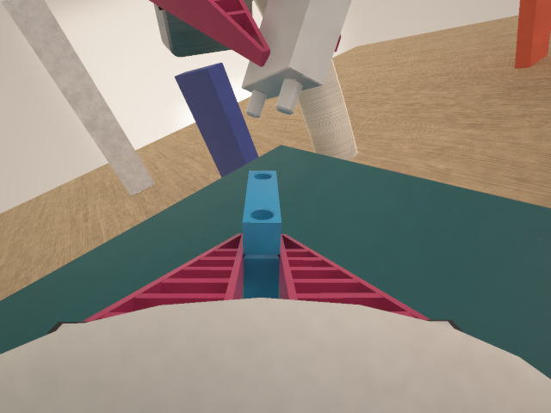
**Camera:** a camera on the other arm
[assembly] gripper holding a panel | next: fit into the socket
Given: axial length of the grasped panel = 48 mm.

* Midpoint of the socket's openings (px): [262, 192]
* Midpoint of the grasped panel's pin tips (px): [266, 114]
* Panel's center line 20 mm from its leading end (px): [283, 59]
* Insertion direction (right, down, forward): [-0.03, 0.89, 0.46]
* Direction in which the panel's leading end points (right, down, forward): [-0.32, 0.94, 0.10]
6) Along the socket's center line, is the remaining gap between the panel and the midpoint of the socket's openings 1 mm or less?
No
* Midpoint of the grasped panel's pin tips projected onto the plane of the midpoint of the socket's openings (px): [265, 172]
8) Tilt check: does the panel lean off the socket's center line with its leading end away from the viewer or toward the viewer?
Toward
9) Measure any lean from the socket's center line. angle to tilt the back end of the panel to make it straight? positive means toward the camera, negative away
+20°
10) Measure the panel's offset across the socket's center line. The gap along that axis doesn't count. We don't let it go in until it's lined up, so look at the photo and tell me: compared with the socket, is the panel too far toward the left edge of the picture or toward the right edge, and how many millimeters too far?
Toward the right edge, 1.0 mm
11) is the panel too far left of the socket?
no
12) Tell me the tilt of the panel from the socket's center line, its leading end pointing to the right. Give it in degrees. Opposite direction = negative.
-17
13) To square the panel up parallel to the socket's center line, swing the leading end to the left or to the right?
Right
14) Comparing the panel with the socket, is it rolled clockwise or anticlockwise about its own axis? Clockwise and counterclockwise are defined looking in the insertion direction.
Anticlockwise
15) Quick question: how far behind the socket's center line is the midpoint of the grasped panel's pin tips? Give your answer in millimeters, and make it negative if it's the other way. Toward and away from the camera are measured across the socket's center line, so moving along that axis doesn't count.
19.2
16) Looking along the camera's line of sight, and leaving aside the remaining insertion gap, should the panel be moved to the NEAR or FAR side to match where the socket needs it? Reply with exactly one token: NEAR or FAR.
NEAR
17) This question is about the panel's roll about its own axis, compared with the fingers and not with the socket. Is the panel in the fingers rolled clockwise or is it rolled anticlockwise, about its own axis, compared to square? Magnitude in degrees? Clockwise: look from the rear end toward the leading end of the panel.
1° anticlockwise
